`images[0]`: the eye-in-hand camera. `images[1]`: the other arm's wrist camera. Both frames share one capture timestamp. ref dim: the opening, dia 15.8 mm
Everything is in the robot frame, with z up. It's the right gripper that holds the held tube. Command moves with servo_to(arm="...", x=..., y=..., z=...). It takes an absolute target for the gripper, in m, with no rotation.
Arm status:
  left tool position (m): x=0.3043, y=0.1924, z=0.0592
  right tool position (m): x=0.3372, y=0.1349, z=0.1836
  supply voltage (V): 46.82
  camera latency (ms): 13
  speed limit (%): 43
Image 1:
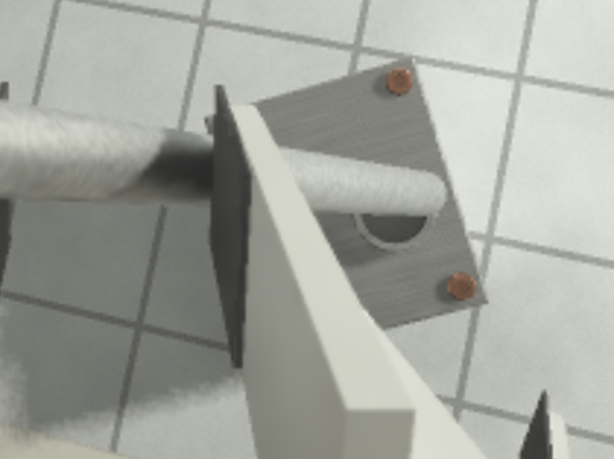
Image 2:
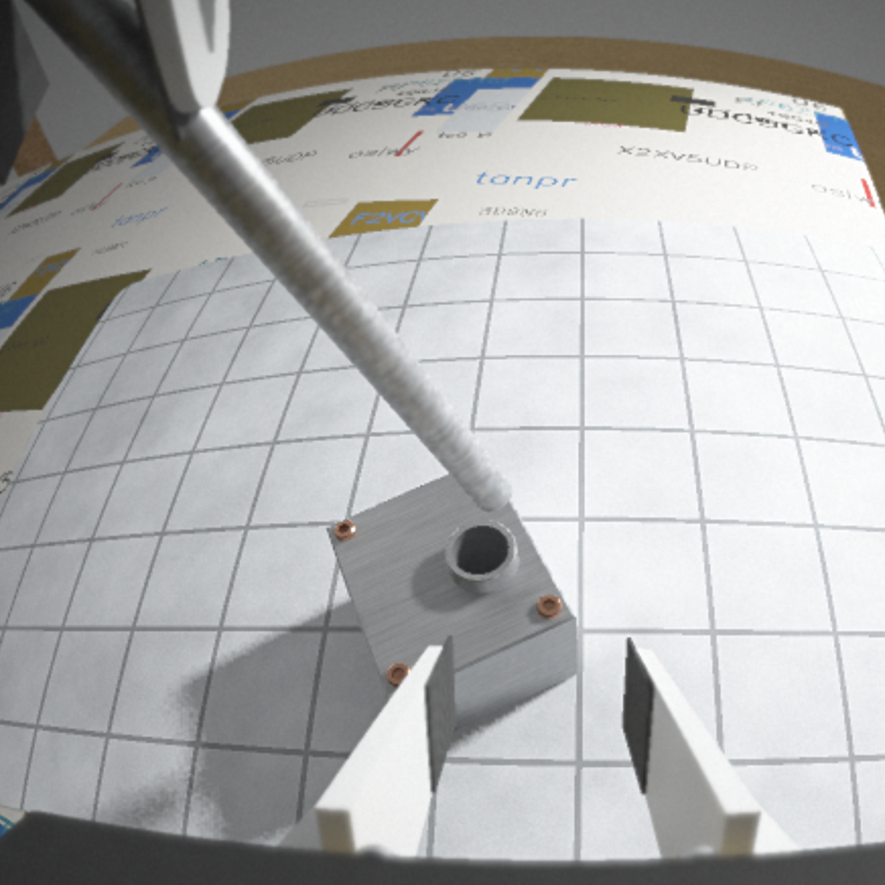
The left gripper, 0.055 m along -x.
servo_to(arm="left", x=0.2493, y=0.1924, z=0.0592)
